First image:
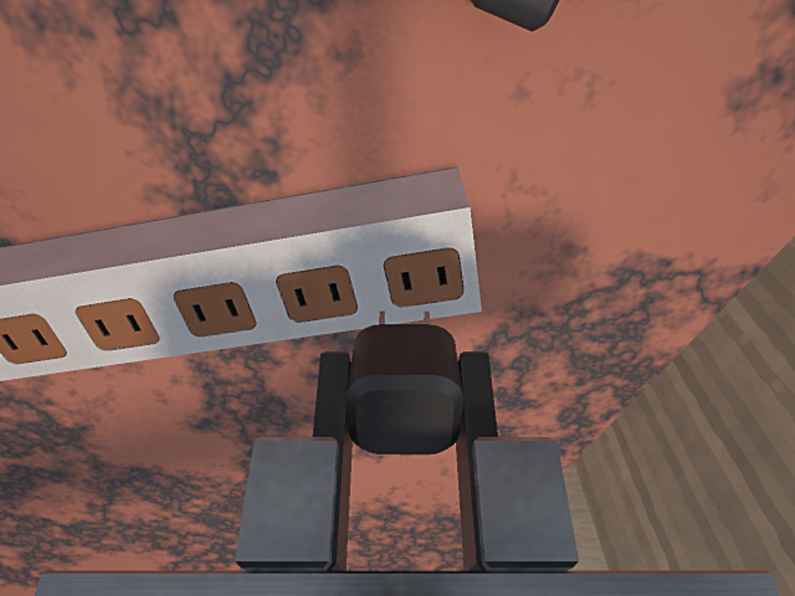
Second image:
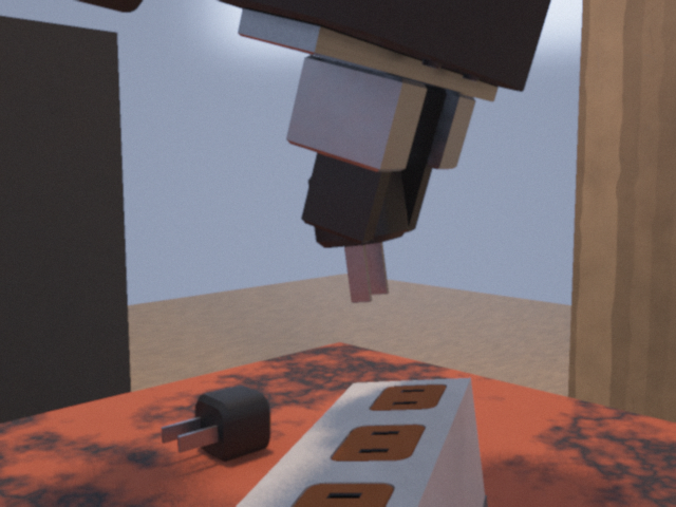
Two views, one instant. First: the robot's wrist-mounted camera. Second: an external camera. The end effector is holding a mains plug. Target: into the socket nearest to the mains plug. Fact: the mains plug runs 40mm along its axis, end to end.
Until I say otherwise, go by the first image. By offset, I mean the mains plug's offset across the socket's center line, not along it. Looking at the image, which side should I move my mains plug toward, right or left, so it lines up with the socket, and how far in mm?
Right, 6.8 mm
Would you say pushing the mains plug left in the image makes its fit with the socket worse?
Yes
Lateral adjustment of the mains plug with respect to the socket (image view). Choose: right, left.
Right
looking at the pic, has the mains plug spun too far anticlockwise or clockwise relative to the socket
clockwise
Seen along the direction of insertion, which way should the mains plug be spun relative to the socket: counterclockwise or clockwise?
It should be spun counterclockwise.
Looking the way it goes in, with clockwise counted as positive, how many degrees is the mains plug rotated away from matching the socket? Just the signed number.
+10
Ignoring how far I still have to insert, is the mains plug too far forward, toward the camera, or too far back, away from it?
It's too far forward.
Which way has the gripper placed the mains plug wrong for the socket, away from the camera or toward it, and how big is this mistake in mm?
Toward the camera, 5.8 mm.
